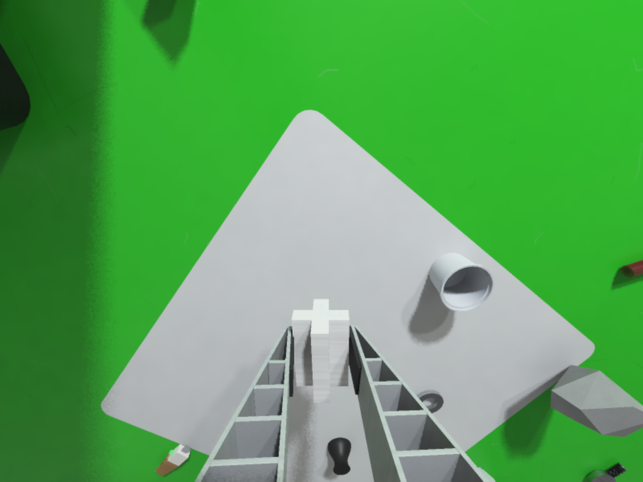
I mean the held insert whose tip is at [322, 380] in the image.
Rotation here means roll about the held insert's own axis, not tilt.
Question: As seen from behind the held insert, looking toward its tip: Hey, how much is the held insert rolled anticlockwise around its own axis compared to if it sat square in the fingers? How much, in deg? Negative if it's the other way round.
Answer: -6

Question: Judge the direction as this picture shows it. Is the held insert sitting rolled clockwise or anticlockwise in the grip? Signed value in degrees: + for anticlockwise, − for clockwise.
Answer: -6

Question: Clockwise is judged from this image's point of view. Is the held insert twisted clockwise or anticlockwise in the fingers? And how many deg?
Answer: Clockwise, 6°
